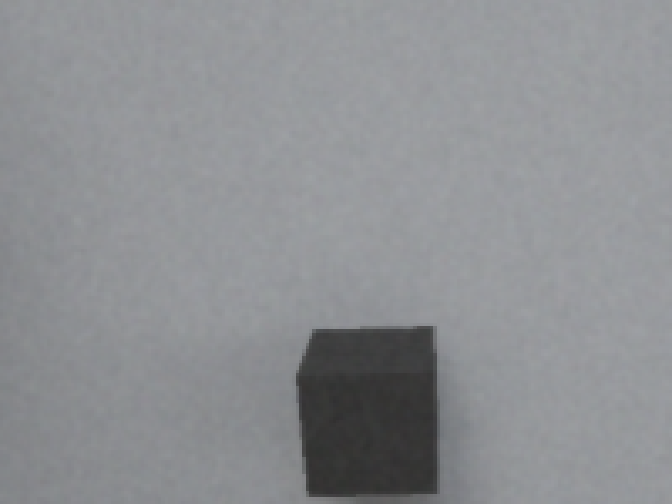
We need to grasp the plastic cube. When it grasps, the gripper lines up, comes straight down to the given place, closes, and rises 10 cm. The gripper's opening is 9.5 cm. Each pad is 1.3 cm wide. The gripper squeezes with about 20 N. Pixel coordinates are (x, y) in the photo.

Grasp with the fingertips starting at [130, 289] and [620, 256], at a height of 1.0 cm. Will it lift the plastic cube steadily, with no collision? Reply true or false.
false
